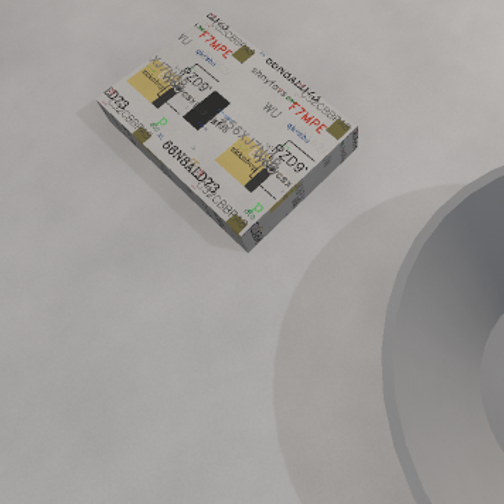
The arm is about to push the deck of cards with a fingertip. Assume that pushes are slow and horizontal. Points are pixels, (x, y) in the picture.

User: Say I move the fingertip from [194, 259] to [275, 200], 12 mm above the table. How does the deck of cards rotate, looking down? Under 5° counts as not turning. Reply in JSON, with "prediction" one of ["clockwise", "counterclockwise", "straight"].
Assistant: {"prediction": "counterclockwise"}

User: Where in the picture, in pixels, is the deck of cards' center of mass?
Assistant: [228, 123]

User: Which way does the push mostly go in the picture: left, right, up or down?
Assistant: right
